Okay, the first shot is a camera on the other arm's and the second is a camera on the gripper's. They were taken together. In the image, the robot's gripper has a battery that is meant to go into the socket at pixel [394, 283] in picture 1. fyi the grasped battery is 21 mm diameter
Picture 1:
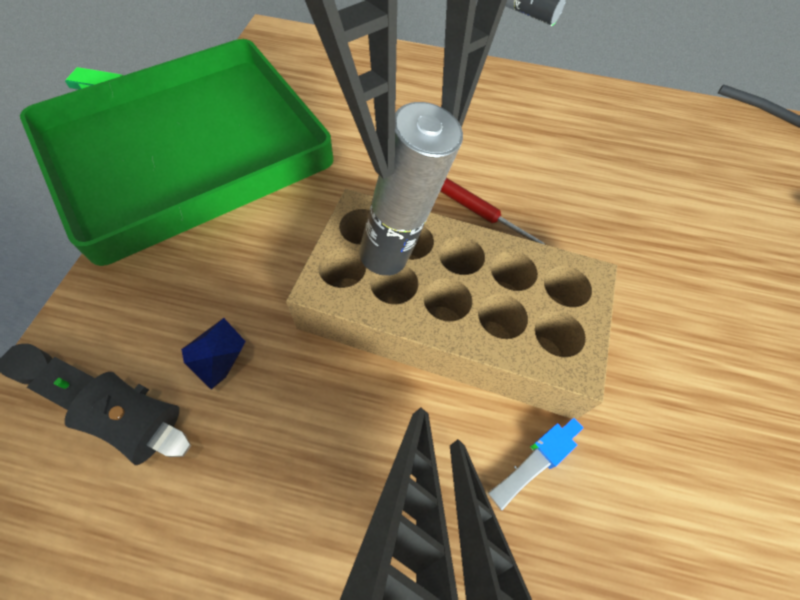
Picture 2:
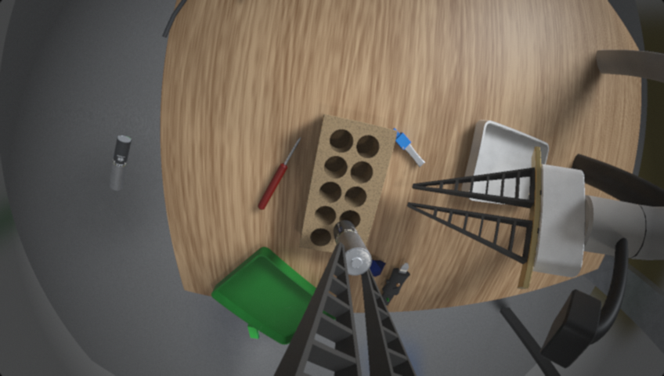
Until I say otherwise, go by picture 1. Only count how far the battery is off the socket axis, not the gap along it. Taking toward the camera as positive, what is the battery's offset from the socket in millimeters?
-7.2 mm
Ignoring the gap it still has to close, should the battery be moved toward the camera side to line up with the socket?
Yes
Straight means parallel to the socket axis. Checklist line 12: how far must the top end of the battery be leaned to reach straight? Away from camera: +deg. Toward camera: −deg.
3°
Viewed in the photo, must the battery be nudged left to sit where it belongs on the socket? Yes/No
No
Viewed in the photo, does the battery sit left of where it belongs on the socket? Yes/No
Yes
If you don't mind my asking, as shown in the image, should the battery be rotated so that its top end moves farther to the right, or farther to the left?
Its top end should move 10° farther to the left.
